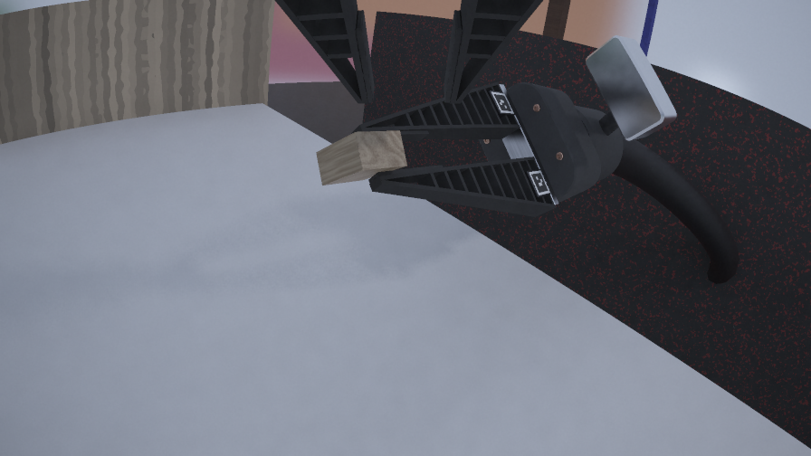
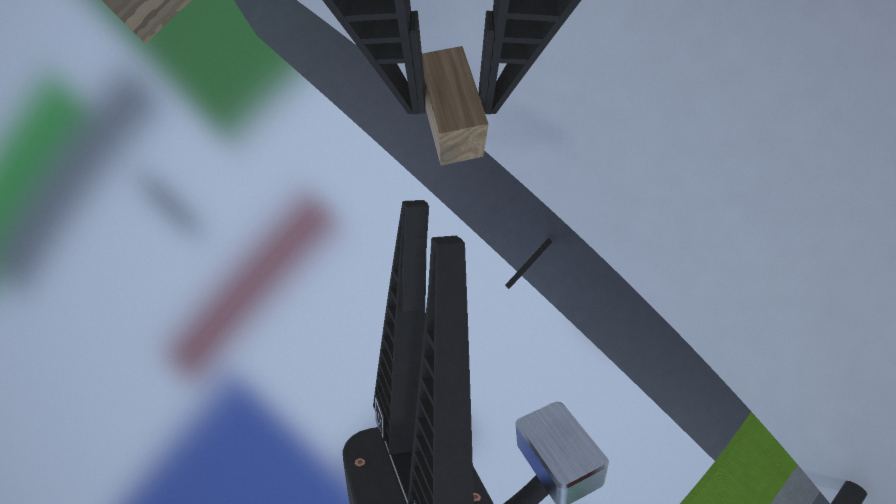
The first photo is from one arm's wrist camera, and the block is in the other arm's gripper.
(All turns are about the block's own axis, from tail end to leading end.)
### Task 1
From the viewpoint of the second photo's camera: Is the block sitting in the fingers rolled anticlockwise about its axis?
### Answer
yes
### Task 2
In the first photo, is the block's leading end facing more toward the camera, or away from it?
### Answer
toward
